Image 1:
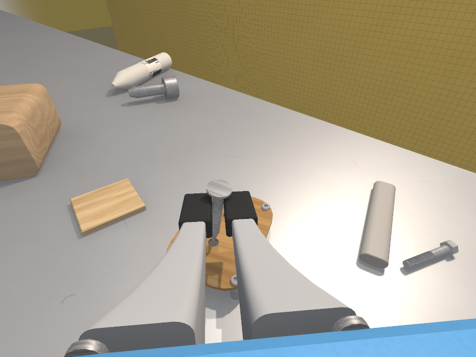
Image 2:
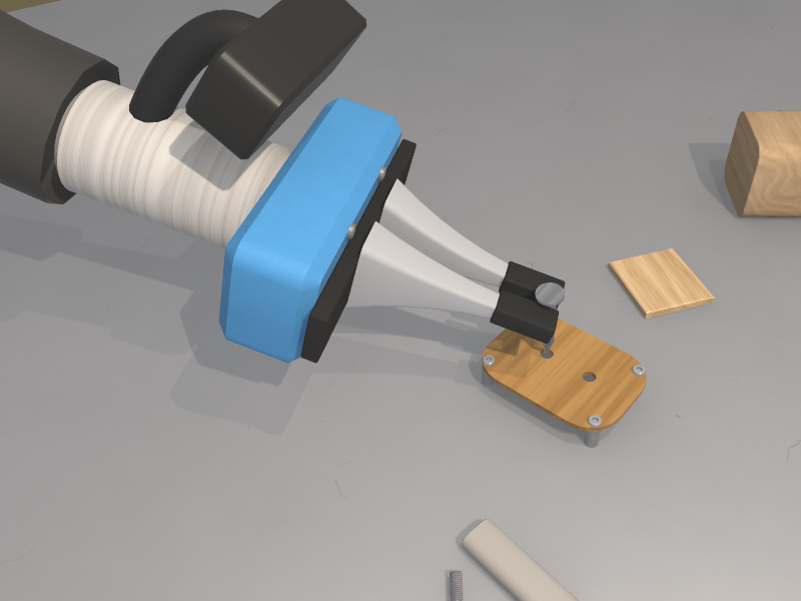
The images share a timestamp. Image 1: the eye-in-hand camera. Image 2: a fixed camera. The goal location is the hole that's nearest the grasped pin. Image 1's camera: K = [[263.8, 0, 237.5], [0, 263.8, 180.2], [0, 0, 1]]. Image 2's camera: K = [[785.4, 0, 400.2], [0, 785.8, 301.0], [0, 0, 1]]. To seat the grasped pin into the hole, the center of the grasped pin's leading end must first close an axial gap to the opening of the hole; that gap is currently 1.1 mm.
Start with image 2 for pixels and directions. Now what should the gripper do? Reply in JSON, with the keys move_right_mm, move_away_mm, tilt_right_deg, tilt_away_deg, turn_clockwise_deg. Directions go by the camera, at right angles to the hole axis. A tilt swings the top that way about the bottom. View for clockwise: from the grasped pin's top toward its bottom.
{"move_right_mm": 0.0, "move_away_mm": 0.0, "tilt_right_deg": 2, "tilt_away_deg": 6, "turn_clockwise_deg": 0}

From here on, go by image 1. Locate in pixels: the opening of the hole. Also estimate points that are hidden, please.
(213,242)

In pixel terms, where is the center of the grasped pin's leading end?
(213,240)

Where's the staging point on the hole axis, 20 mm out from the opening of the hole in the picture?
(211,212)

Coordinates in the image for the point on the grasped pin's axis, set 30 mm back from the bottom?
(218,193)

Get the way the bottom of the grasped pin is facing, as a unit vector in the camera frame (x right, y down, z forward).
[-0.13, 0.76, 0.64]

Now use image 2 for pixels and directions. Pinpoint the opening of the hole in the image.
(546,353)

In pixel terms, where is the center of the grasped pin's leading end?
(547,351)

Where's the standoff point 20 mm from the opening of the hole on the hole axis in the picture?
(551,315)

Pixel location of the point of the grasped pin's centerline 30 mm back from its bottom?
(549,299)

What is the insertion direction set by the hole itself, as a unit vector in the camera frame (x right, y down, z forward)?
[0.05, 0.73, 0.68]

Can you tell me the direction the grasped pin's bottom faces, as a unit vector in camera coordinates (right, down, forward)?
[0.11, 0.66, 0.75]

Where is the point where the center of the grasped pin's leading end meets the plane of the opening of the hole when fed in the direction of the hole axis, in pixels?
(546,353)

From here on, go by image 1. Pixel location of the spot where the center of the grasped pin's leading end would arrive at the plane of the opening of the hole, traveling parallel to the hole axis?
(213,242)

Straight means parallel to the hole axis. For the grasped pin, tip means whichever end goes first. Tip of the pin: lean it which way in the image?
Right
